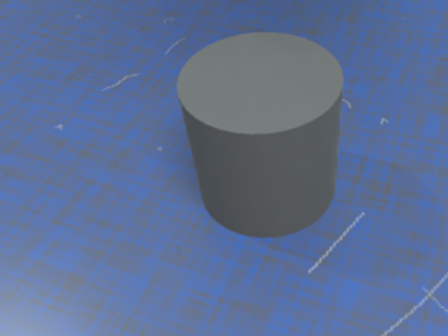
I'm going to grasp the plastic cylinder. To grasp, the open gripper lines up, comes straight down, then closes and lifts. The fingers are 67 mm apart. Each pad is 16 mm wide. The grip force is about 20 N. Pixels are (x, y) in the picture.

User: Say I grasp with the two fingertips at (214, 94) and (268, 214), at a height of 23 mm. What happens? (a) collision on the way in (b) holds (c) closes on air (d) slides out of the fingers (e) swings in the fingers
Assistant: b
